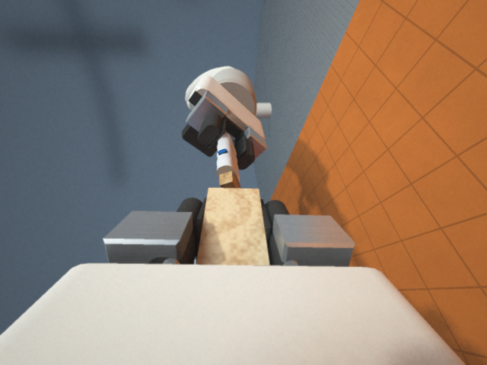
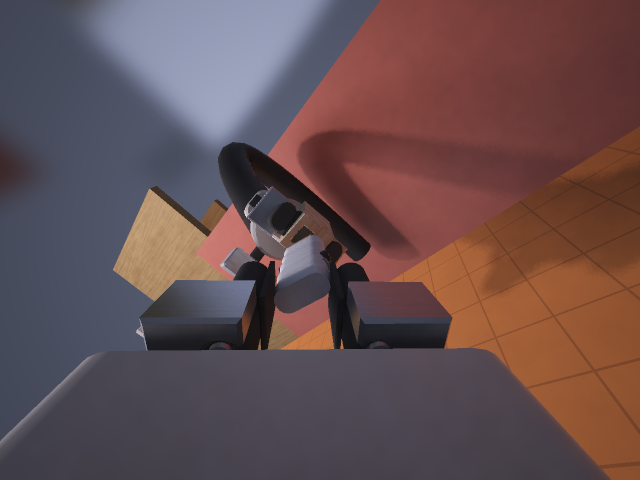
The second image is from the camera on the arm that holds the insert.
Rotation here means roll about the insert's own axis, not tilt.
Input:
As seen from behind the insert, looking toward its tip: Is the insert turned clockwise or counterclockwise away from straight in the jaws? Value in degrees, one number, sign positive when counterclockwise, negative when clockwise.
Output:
+31
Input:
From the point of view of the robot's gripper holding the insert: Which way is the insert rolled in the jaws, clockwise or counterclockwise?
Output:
counterclockwise
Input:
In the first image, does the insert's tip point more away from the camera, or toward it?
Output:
toward
